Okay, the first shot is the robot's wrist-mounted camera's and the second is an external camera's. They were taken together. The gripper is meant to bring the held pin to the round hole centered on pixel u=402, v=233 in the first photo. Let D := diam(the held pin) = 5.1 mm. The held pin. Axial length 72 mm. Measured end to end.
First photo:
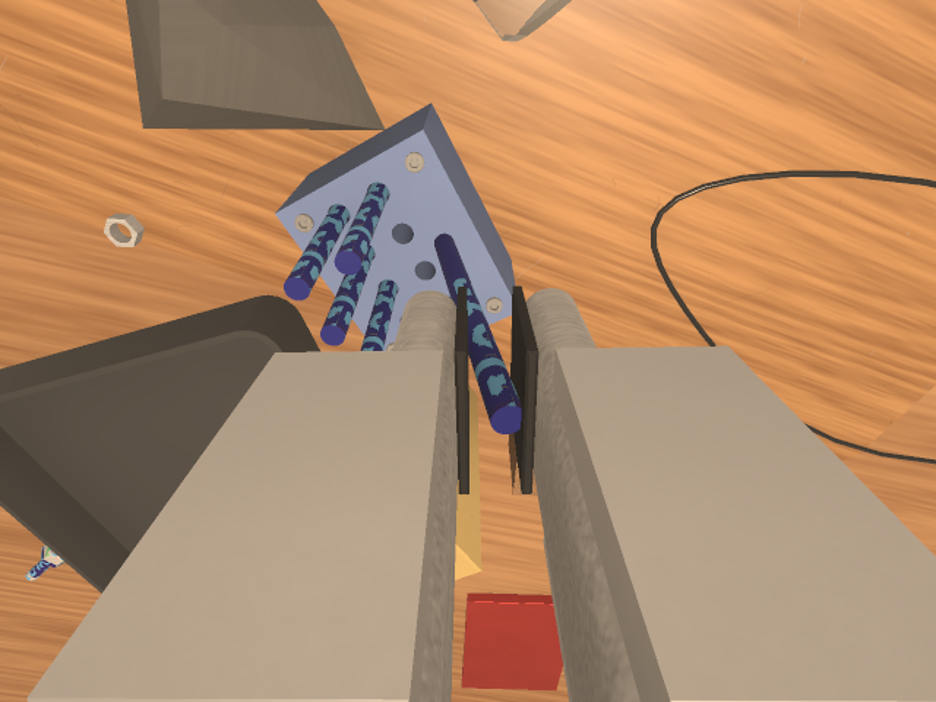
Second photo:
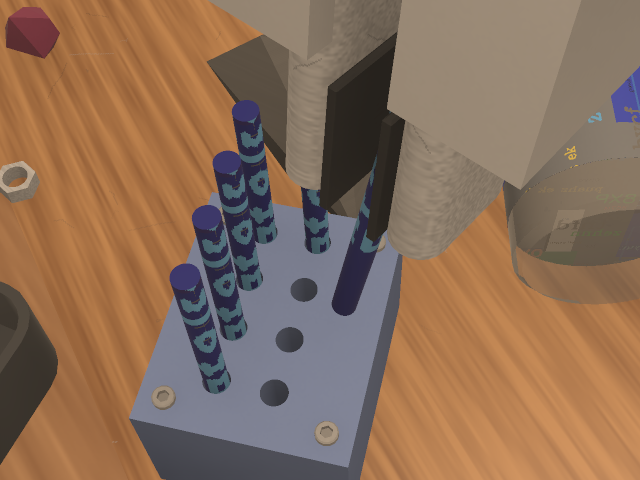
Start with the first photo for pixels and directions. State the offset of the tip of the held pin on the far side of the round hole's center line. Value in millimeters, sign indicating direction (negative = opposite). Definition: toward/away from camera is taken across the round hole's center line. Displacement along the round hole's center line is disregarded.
-2.4
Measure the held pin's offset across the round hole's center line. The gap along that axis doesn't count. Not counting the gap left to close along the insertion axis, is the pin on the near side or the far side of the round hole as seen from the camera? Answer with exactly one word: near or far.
near
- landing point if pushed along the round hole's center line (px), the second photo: [344, 319]
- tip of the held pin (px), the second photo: [344, 304]
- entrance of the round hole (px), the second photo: [304, 289]
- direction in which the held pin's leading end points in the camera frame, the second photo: [-0.11, 0.47, 0.88]
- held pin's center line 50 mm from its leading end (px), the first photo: [480, 342]
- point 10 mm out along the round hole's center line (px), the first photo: [398, 249]
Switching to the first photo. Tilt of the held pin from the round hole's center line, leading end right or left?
left
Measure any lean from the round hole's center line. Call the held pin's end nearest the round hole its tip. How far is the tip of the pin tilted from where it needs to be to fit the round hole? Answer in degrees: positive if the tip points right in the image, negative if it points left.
-9°
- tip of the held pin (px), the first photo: [444, 243]
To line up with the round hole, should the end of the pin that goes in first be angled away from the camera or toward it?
toward
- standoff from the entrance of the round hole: 6.7 mm
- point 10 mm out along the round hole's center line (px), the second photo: [301, 265]
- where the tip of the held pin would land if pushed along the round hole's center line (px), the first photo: [445, 233]
